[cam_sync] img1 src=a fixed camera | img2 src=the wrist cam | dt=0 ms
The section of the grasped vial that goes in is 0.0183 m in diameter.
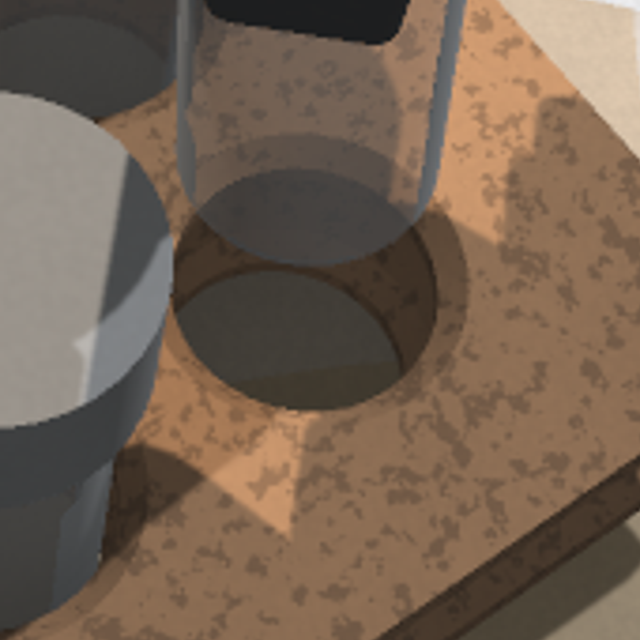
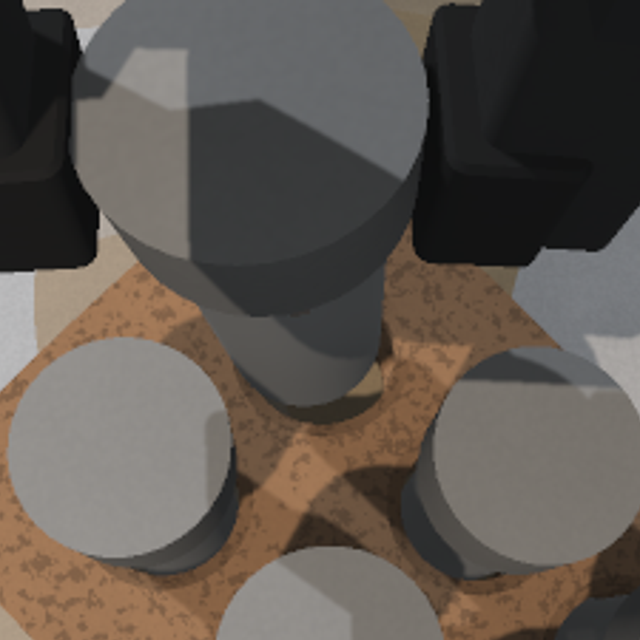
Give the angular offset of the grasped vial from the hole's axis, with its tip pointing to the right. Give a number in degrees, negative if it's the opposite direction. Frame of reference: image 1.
5
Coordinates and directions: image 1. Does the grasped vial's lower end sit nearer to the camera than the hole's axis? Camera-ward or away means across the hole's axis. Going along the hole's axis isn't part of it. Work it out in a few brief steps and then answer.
Image 1: tip at (307, 160), hole at (306, 276)
Image 2: tip at (304, 334), hole at (321, 349)
Let g be the gap along the axis, d the offset away from image 1's camera, and s the offset to the right in image 1
s ≈ -2.1 mm
In image 1 it looks 7.8 mm out along the axis: 0.45 g + 0.89 d + 0.01 s = 7.8
In image 2 it looks -2.3 mm across the axis (right is positive): -1.0 d - 0.01 s = -2.3
Solving: g = 12.8 mm, d = 2.3 mm
Final answer: no
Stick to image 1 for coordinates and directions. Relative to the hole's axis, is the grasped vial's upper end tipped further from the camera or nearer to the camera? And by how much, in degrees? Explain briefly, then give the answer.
Tip at (307, 160)
10 mm back along its center line: (314, 79)
If it were straight, that would be at (324, 89)
The difference has a component of 8.1 px further from the camera
At about 12.87 px/mm, that's 8.1 / 12.87 = 0.6 mm
Its upper end leans asin(0.6 / 10) = 3° that way, so its tip points nearer to the camera
Final answer: 3° further
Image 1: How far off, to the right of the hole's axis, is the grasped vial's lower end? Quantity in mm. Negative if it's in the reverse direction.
-2.1
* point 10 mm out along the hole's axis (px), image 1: (323, 213)
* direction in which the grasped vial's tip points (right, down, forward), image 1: [0.02, 0.55, 0.83]
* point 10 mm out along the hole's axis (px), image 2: (324, 327)
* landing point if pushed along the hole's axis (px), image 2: (302, 362)
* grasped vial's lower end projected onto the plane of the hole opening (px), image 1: (286, 242)
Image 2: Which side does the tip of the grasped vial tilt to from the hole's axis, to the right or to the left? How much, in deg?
4° right
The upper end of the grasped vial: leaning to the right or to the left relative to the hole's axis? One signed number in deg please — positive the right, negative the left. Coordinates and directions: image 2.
-4
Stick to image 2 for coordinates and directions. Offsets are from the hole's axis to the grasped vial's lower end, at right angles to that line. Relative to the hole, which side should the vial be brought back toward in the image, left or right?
Right
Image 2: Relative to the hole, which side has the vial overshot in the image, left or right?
Left
